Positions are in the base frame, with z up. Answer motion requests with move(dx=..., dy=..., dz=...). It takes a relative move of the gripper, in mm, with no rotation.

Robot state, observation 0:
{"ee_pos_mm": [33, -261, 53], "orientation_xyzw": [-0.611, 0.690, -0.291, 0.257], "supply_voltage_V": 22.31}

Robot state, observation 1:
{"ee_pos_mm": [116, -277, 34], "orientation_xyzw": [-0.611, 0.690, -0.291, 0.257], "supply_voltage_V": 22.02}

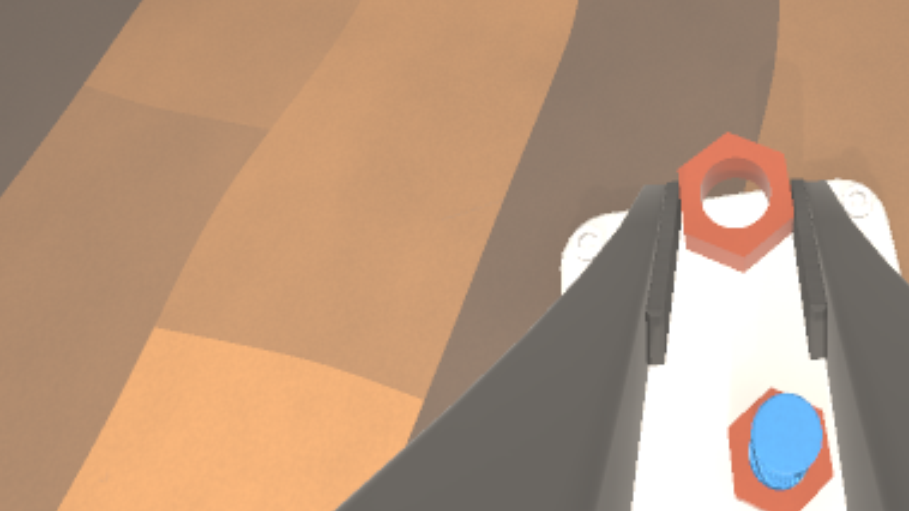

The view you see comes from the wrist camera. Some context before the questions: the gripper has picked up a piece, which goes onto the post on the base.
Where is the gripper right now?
[116, -277, 34]
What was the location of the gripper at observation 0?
[33, -261, 53]
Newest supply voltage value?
22.02 V
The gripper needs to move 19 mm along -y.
move(dx=0, dy=-19, dz=0)
